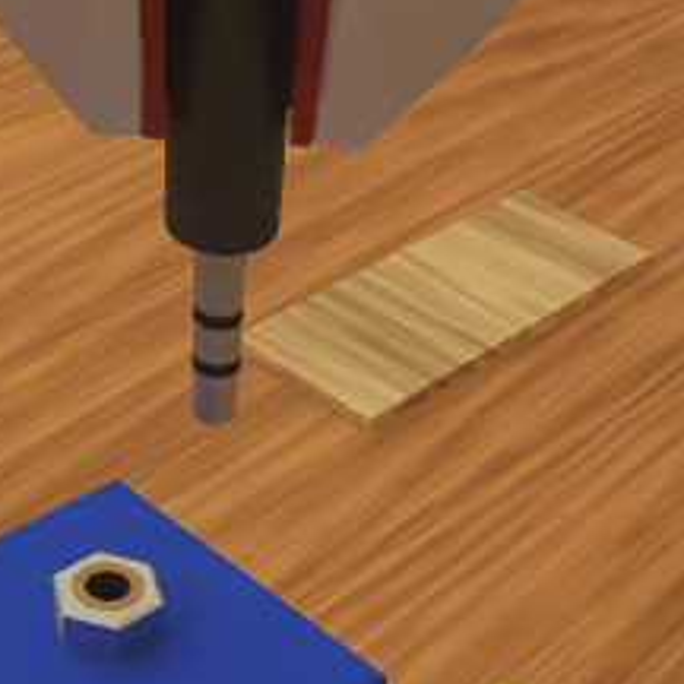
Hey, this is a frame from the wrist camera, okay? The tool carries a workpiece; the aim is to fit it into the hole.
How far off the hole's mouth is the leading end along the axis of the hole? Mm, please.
17 mm
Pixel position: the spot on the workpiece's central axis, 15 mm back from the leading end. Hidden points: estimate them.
(222, 206)
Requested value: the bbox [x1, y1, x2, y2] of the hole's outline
[84, 570, 131, 602]
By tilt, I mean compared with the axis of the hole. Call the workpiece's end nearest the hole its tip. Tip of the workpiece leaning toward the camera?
No
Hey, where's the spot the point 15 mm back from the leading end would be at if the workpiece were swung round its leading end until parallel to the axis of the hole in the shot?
(223, 199)
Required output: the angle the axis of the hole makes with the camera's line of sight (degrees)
51.4
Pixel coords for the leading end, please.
(213, 415)
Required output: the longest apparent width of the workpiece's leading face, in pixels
33
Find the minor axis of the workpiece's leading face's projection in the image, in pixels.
21
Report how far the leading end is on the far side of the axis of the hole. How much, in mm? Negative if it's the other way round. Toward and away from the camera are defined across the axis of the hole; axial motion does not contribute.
-2
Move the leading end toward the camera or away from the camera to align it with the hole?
away
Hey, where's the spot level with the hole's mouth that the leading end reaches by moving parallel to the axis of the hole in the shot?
(205, 605)
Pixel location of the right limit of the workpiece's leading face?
(230, 416)
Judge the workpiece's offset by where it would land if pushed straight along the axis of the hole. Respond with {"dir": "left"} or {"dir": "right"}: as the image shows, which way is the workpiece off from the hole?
{"dir": "right"}
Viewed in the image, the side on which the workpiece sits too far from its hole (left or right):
Right
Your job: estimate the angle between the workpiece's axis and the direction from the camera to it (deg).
54.6
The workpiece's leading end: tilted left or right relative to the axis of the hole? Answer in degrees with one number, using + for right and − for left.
+0.4
